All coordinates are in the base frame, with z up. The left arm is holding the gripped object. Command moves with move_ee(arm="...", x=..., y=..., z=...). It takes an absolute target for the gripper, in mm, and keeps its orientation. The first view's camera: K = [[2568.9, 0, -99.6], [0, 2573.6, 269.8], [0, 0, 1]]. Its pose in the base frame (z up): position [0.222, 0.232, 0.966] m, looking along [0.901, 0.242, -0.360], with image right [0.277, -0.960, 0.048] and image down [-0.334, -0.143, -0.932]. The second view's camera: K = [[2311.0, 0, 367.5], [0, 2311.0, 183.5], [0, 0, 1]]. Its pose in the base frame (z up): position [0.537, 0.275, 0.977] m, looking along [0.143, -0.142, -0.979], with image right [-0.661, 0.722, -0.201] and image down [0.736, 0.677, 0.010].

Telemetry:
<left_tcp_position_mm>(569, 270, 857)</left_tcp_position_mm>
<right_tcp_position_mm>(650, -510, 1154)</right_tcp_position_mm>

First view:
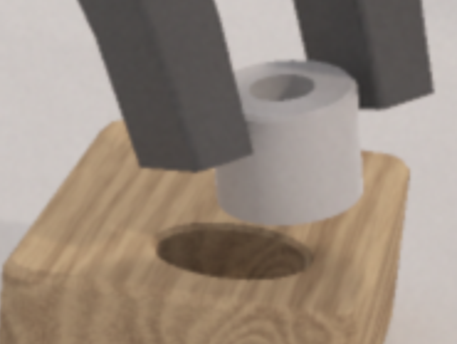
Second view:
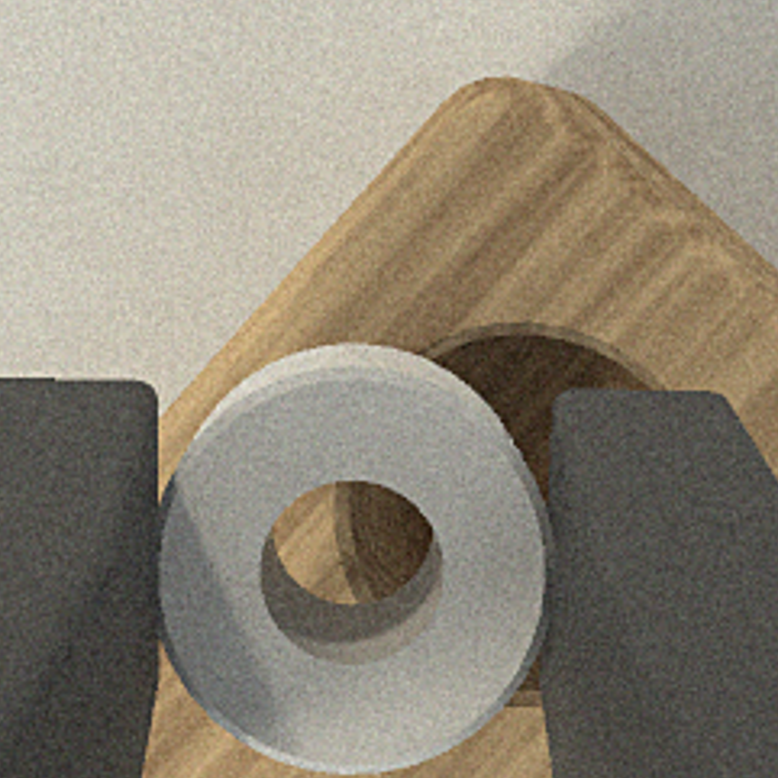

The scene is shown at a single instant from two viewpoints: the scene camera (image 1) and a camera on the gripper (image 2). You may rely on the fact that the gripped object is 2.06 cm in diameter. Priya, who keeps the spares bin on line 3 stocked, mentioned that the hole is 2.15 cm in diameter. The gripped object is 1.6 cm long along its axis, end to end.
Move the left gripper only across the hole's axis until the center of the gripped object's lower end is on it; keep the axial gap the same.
move_ee(arm="left", x=563, y=277, z=857)
